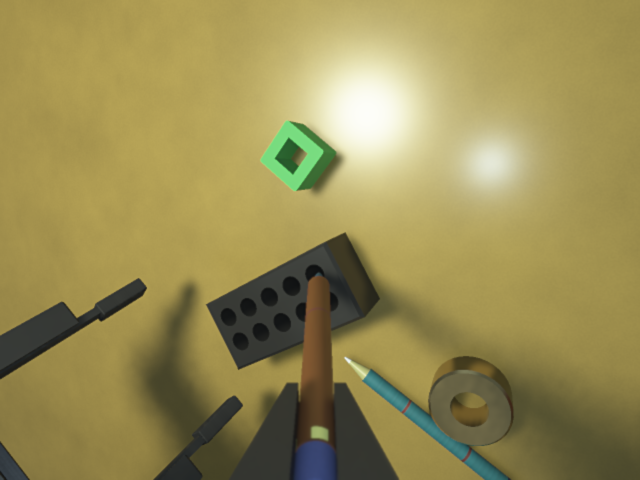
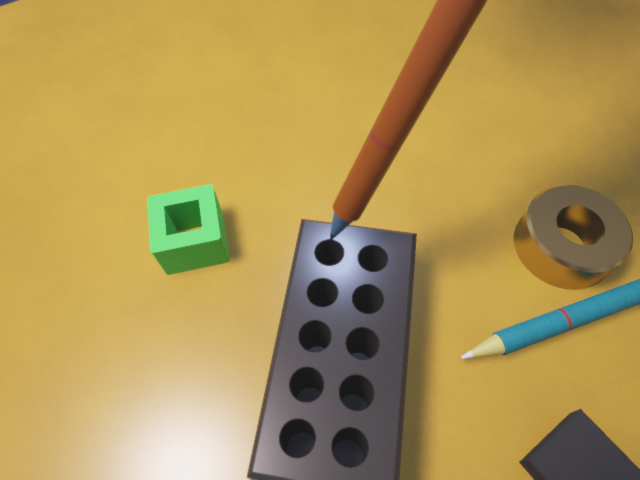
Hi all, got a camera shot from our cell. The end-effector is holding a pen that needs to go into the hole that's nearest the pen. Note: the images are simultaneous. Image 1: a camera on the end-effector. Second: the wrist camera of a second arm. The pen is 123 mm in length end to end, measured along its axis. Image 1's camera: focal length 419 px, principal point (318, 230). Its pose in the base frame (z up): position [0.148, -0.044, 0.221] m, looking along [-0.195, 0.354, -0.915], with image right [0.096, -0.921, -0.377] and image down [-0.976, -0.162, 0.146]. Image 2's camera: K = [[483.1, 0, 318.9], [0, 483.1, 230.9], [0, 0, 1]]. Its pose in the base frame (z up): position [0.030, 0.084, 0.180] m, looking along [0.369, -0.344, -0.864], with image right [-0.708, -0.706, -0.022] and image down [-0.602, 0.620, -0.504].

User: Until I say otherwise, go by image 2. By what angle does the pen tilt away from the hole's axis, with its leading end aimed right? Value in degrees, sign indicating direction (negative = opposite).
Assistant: -20.0

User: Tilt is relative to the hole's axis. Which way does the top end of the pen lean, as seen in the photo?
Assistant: Right

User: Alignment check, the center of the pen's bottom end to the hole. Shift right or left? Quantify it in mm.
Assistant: Left, 0.6 mm

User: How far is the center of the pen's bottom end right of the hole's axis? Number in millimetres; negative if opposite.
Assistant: 0.6

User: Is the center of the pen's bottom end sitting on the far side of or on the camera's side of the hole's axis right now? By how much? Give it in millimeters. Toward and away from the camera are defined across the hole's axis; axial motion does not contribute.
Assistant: Far side, 3.8 mm

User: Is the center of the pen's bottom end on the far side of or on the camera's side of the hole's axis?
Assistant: Far side

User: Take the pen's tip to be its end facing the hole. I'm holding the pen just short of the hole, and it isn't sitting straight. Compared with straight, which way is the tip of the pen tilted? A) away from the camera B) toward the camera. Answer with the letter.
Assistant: B

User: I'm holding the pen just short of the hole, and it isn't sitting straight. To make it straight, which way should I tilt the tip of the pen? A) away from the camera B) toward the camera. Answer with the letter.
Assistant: A
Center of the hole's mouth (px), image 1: (314, 274)
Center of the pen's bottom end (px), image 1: (318, 272)
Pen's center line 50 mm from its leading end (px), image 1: (318, 325)
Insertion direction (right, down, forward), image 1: [0.38, -0.15, 0.91]
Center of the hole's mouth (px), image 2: (329, 252)
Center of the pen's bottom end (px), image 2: (330, 239)
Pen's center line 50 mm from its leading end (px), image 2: (393, 125)
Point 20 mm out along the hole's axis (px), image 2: (329, 222)
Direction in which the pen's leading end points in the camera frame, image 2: [-0.32, 0.63, 0.70]
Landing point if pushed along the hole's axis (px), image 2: (330, 242)
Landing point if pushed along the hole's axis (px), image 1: (320, 271)
